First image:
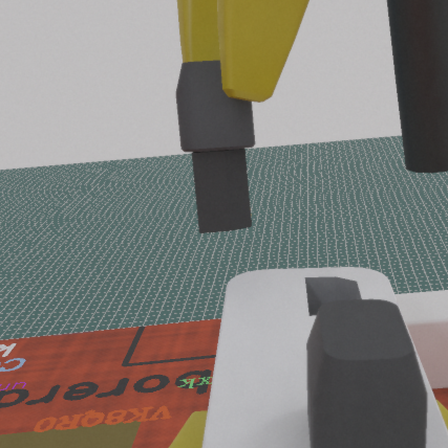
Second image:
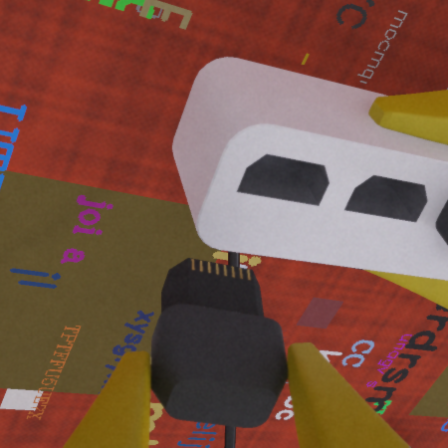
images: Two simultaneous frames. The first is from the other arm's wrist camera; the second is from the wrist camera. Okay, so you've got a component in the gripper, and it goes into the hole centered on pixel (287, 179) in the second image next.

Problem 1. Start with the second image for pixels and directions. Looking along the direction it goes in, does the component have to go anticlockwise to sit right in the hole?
No
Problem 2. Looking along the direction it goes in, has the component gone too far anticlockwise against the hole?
Yes
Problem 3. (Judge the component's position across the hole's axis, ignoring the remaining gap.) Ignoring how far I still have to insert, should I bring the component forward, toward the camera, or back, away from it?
I should bring it forward.
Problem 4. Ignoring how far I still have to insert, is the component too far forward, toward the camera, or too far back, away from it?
It's too far back.
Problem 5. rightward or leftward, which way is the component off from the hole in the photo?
leftward
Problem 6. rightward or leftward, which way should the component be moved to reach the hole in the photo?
rightward
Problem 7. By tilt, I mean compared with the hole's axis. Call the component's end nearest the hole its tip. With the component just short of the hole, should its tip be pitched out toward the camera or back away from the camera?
Out toward the camera
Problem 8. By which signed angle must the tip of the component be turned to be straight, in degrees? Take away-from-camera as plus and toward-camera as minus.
-3°
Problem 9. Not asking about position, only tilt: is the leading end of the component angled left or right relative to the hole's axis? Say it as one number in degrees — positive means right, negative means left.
9
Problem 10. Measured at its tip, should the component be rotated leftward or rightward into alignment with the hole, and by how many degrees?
Leftward, 9°
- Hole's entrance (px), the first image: x=333, y=294
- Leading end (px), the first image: x=226, y=224
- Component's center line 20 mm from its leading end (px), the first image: x=218, y=132
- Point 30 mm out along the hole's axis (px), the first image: x=333, y=154
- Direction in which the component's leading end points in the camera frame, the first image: [0.06, 0.99, 0.15]
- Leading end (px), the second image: x=213, y=280
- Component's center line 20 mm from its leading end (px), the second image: x=218, y=346
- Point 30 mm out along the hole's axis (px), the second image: x=329, y=261
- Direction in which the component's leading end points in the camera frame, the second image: [-0.13, -0.54, 0.83]
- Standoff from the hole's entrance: 11.9 mm
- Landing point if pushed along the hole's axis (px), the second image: x=203, y=247
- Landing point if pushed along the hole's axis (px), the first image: x=228, y=276
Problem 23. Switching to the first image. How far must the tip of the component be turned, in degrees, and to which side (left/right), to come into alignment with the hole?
3 degrees, left
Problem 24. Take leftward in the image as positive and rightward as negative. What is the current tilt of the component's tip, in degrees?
-3°
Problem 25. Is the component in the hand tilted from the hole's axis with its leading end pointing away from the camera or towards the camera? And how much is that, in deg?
9 deg towards
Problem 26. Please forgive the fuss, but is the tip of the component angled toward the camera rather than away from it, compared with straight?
Yes
